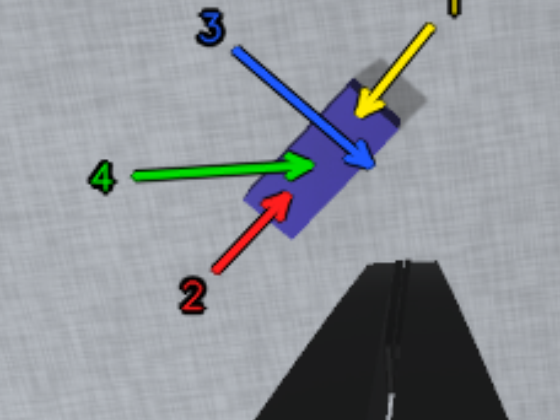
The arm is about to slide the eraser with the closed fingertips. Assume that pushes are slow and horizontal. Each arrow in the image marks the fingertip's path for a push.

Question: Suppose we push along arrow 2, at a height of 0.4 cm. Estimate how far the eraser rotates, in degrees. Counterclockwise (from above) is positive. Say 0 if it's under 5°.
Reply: 0
